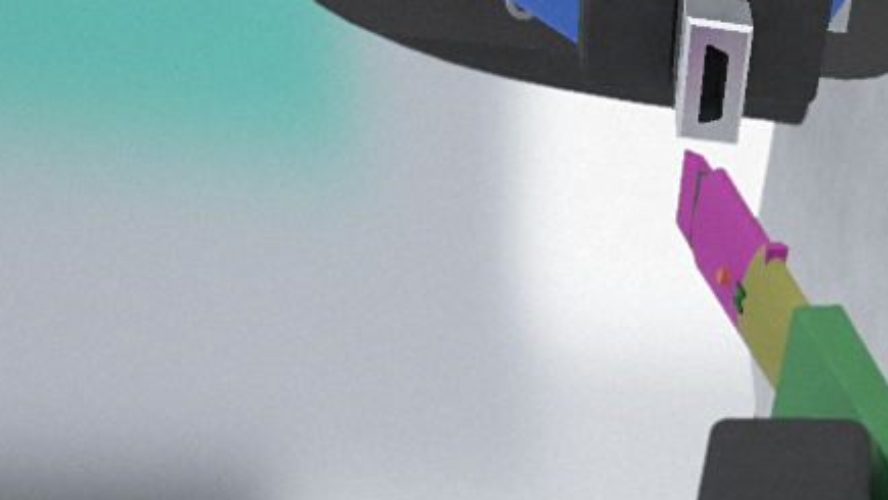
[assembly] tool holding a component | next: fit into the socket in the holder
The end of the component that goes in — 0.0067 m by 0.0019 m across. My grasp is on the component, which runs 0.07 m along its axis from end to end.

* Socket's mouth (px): (713, 86)
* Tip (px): (689, 186)
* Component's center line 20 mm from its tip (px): (771, 317)
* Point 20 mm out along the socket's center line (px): (724, 184)
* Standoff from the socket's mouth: 13 mm
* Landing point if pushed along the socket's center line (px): (685, 122)
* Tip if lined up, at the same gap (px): (720, 147)
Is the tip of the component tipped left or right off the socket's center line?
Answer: Left
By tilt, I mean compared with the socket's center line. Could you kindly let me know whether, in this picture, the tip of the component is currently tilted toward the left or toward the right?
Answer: The tip is tilted toward the left.
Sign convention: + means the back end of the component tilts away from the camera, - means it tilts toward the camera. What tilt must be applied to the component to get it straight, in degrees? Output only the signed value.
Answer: -4
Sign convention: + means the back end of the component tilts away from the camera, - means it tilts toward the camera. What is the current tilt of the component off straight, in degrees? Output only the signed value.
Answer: +4
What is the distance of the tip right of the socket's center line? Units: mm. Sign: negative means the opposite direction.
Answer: -3
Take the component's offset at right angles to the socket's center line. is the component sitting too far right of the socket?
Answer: no
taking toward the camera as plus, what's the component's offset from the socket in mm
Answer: -3 mm
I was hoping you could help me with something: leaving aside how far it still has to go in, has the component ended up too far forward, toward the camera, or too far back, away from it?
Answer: back
